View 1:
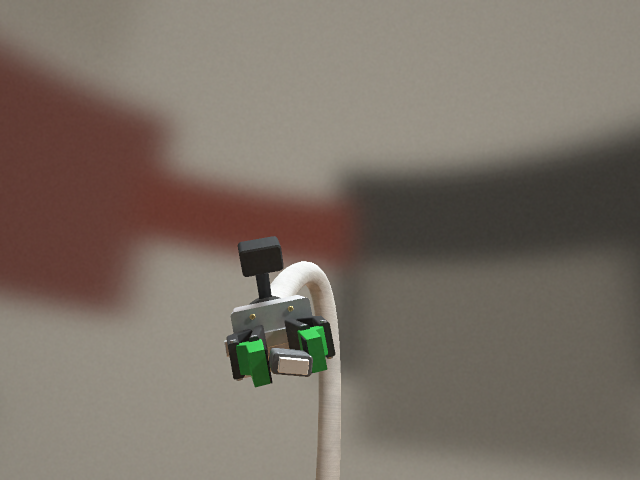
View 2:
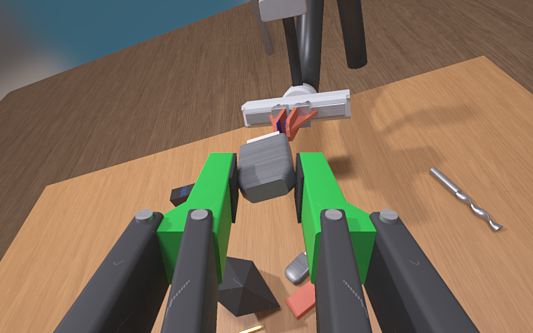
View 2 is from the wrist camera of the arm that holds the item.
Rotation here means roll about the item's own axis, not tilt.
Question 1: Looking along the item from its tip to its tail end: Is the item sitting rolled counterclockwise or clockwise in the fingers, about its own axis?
clockwise

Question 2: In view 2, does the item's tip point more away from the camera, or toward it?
away

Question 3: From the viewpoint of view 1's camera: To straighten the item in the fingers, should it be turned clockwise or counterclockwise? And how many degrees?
counterclockwise, 18°

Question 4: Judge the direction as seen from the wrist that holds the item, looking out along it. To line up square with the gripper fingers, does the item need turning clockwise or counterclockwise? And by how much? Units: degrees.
clockwise, 18°
